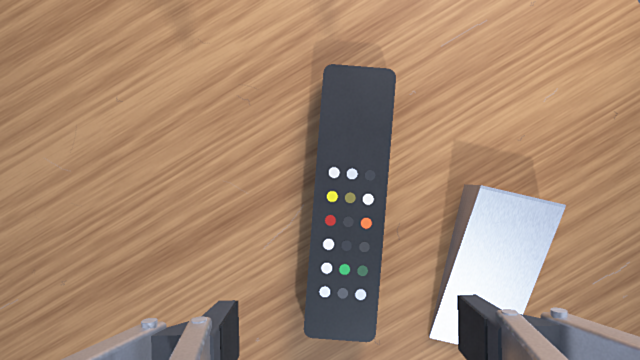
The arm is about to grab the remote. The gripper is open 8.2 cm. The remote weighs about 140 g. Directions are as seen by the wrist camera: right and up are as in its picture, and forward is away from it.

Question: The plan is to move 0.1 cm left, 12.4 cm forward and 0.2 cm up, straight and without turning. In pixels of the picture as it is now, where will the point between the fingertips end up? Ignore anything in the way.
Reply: (334, 256)

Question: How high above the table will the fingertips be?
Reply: 1.1 cm

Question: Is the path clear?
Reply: Yes

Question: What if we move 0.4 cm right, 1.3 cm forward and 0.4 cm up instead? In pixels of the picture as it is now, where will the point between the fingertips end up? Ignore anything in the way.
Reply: (355, 303)

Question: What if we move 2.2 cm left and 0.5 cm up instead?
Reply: (288, 312)

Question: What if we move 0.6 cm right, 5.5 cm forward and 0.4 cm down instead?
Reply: (352, 294)
